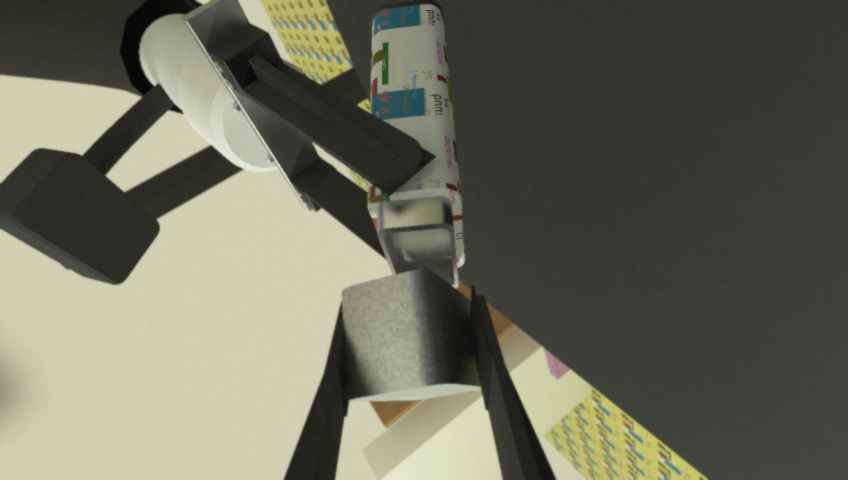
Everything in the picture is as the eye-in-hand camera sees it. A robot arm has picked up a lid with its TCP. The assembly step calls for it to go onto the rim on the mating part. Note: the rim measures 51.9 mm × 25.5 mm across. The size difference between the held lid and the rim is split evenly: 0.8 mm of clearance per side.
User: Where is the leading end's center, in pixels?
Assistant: [414, 298]
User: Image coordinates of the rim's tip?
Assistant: [422, 263]
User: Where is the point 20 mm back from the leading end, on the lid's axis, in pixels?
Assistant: [422, 354]
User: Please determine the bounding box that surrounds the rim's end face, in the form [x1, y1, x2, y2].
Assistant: [375, 222, 458, 294]
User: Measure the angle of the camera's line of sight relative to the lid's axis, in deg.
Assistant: 74 deg
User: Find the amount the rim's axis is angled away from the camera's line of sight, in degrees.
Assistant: 62 deg
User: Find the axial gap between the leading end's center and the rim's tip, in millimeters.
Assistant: 13.9 mm
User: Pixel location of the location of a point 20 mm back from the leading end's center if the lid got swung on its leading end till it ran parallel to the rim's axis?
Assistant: [416, 352]
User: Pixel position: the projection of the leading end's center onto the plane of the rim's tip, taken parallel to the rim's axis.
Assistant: [413, 264]
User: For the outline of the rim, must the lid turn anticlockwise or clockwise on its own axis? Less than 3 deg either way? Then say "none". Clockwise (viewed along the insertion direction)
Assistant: clockwise
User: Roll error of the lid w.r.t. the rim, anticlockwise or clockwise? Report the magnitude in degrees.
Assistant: anticlockwise, 16 deg
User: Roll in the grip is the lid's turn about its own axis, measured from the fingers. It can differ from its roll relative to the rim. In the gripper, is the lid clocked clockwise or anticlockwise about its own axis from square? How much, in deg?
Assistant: anticlockwise, 22 deg
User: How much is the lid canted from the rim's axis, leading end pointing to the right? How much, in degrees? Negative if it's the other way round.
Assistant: -5
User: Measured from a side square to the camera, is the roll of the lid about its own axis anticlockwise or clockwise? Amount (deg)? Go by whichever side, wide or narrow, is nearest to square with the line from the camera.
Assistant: anticlockwise, 20 deg
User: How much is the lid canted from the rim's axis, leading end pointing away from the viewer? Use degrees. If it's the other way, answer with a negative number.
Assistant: -8
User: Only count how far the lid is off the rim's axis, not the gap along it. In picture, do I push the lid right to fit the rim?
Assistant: Yes
